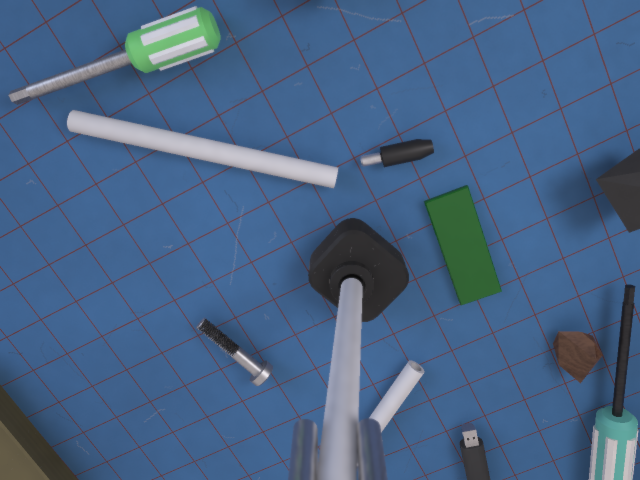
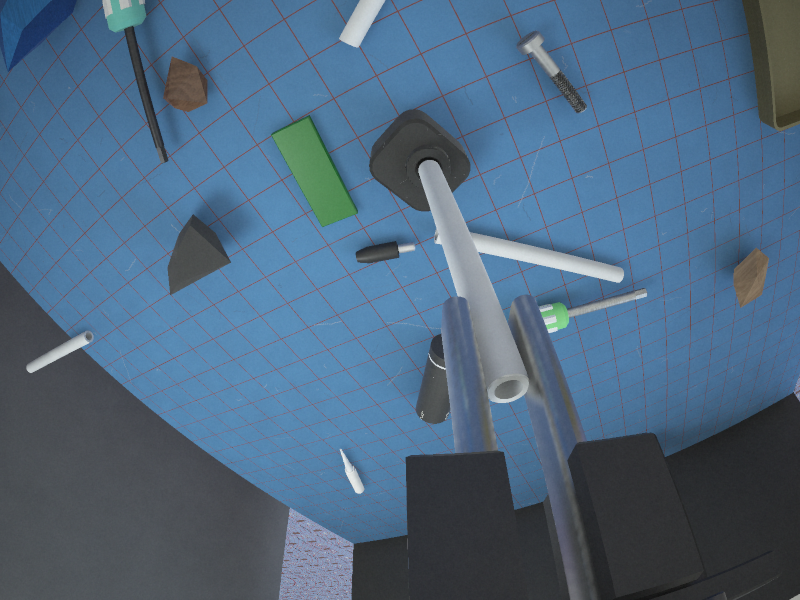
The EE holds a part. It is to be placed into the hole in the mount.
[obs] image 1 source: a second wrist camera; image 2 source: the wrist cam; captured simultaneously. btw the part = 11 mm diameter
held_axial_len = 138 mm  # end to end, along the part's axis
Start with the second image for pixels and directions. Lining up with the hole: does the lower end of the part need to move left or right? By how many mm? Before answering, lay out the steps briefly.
Tip at (429, 170), hole at (428, 169)
Gap along the axis ≈ 2.0 mm
Pushed straight in, it lands at (429, 168)
Its miss has a component of 0.5 px right
Scale that way ≈ 1.99 px/mm
Offset = 0.5 / 1.99 = 0.3 mm
=> left, 0.3 mm
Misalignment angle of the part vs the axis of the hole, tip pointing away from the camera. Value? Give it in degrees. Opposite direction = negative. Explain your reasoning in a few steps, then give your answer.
If it were straight, the part would be seen about 22° from end-on
It's seen about 23° from end-on
Its tail end leans 23 - 22 = 1° away from the camera, so its tip points towards the camera
=> -1
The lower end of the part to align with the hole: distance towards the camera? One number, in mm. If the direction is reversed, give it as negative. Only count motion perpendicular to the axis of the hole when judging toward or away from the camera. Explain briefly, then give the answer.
The second image: tip at (429, 170), hole at (428, 169)
The first image: tip at (351, 287), hole at (351, 285)
Let g be the gap along the axis, d the offset away from the second image's camera, and s the offset to the right in the second image
s ≈ 0.2 mm
In the second image it looks 0.5 mm out along the axis: 0.37 g + 0.93 d = 0.5
In the first image it looks 1.1 mm out along the axis: 0.41 g - 0.91 d + 0.12 s = 1.1
Solving: g = 2.0 mm, d = -0.3 mm
=> -0.3
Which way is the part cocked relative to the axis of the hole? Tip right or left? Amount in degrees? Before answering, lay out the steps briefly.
Tip at (429, 170)
50 mm back along its center line: (447, 216)
If it were straight, that would be at (438, 215)
The difference has a component of 8.3 px right
At about 2.52 px/mm, that's 8.3 / 2.52 = 3.3 mm
Its tail end leans asin(3.3 / 50) = 4° that way, so its tip points left
=> left, 4°
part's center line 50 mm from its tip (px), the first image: (347, 336)
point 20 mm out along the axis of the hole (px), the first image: (353, 302)
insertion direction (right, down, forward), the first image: [0.02, -0.32, 0.95]
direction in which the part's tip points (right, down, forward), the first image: [0.09, -0.32, 0.94]
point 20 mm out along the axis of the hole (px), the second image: (431, 184)
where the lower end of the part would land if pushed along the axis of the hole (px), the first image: (351, 286)
